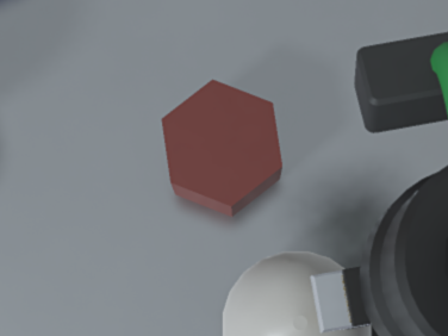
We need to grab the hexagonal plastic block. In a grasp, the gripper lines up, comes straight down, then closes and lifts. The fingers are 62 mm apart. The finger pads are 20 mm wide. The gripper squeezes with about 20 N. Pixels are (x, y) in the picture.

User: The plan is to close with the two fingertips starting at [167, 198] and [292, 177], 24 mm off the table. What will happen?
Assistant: It's held firmly, and lifts cleanly.
